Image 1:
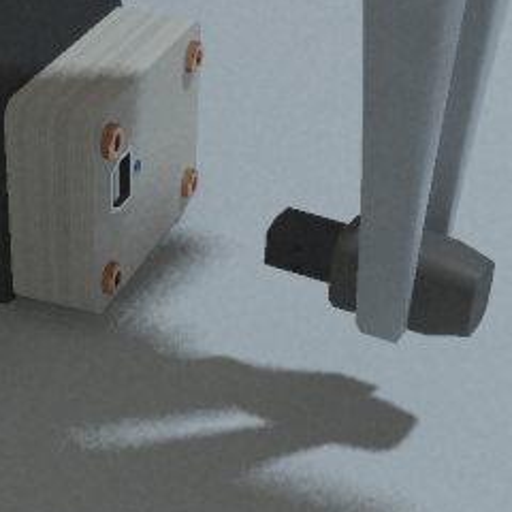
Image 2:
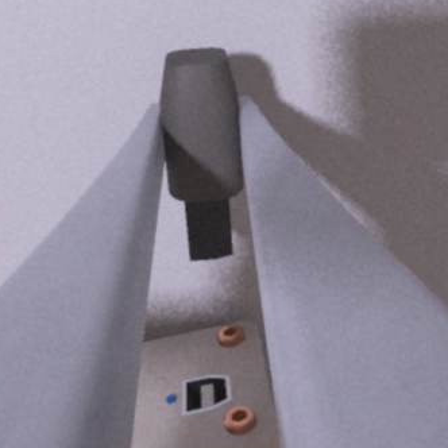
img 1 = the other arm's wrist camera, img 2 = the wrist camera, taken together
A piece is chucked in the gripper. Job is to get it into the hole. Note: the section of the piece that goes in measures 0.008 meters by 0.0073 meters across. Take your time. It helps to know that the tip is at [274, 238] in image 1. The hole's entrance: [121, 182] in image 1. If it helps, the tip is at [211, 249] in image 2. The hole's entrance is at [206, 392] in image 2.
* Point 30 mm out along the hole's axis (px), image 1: [296, 219]
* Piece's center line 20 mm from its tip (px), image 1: [393, 273]
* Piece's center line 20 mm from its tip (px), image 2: [202, 139]
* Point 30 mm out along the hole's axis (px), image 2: [167, 251]
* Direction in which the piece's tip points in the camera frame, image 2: [0.07, 0.94, 0.34]
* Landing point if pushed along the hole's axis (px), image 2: [245, 384]
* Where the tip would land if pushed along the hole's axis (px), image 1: [103, 201]

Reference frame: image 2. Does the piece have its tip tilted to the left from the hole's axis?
Yes

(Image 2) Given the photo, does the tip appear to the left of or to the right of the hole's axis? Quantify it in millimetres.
7 mm right

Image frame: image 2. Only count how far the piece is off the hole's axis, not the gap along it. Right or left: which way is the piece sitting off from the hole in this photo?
right

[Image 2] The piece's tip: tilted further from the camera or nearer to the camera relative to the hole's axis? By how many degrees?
1 deg further
